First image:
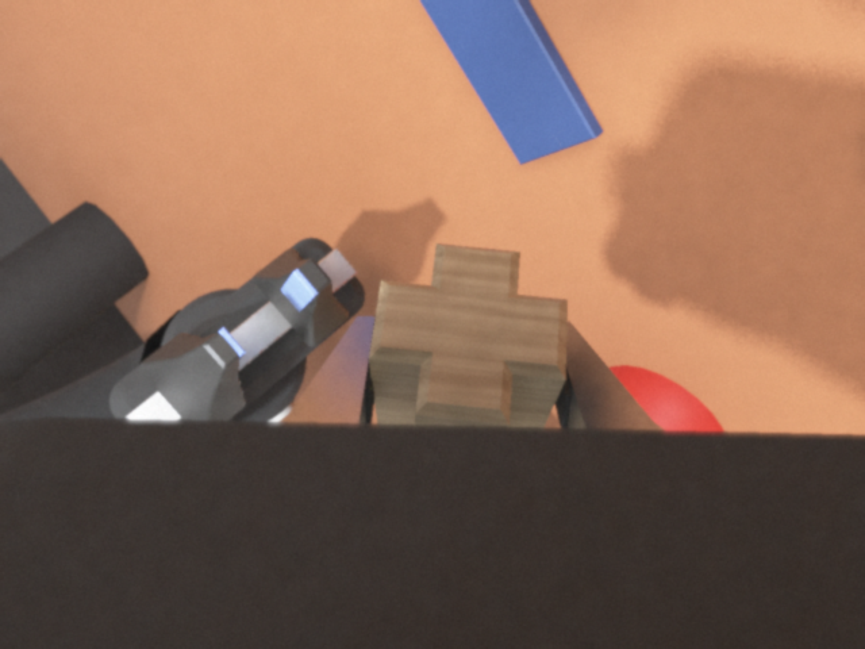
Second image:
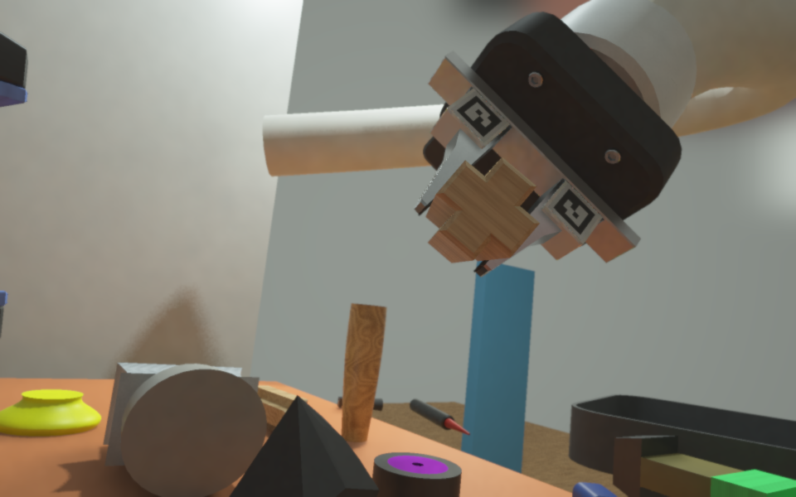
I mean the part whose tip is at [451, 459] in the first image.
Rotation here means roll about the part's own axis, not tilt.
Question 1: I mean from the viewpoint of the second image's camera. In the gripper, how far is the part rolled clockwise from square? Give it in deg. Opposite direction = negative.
-5
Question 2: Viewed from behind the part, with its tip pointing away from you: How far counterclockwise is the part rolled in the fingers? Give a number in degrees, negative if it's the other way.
-5
